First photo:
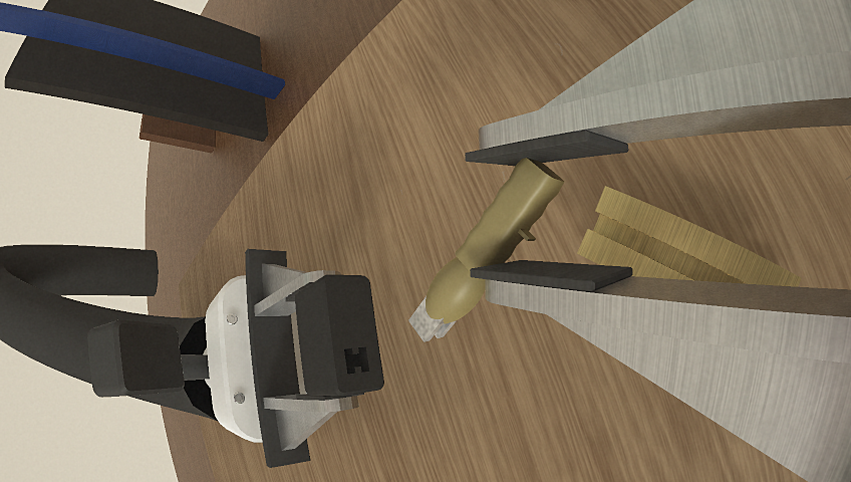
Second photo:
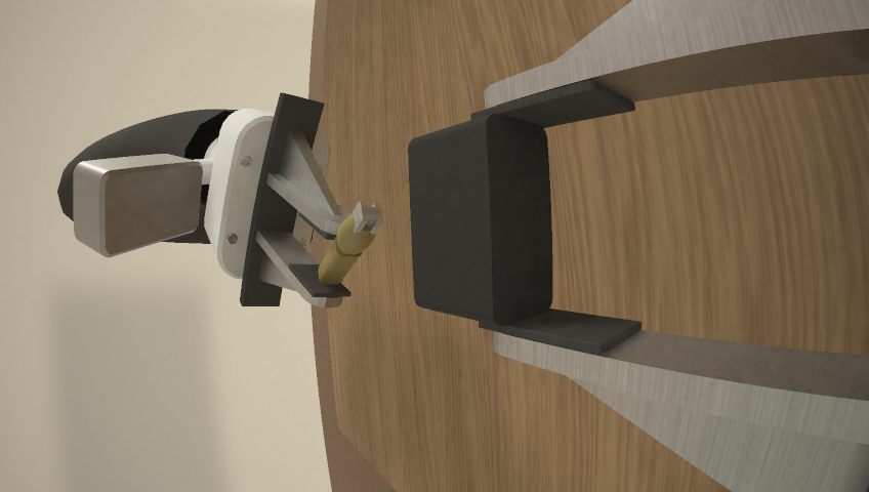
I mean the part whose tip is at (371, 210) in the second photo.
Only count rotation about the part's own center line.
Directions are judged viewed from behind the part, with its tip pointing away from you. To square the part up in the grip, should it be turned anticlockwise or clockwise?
anticlockwise
